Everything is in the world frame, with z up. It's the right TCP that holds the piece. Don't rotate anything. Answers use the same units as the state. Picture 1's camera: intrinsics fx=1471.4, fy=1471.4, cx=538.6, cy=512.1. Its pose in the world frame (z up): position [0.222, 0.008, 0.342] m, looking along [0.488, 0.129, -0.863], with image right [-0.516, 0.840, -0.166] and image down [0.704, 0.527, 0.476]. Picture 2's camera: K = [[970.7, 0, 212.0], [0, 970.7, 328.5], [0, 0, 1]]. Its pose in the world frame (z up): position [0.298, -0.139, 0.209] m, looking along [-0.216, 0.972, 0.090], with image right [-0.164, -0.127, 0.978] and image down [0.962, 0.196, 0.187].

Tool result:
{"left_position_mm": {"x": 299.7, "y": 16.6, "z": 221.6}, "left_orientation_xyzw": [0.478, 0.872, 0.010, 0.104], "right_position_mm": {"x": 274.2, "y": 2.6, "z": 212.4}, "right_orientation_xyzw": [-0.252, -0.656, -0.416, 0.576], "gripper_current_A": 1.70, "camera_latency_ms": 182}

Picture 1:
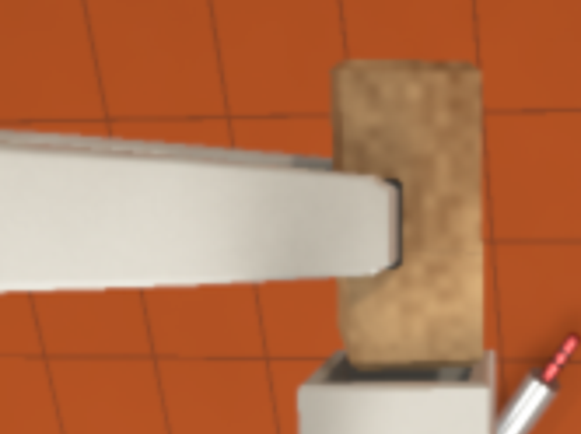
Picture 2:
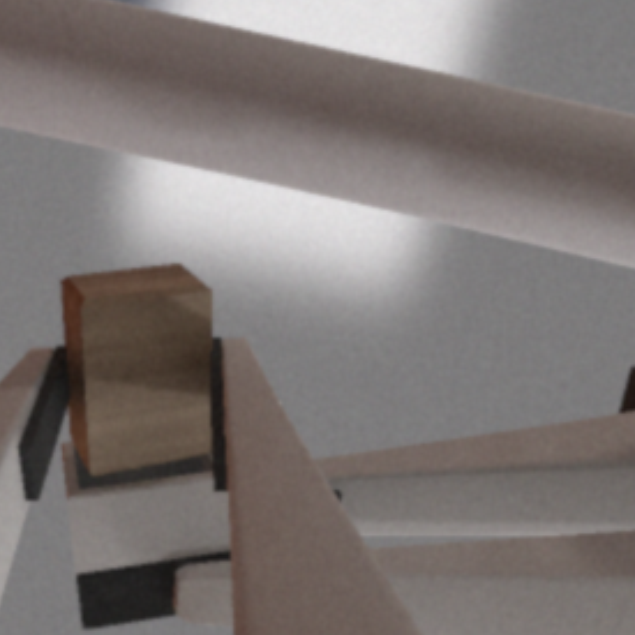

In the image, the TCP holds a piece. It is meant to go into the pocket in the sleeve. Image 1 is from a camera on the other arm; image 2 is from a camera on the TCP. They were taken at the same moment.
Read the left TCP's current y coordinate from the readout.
16.6 mm

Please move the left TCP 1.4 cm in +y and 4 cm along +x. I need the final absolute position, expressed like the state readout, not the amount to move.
{"x": 339.7, "y": 30.6, "z": 221.6}
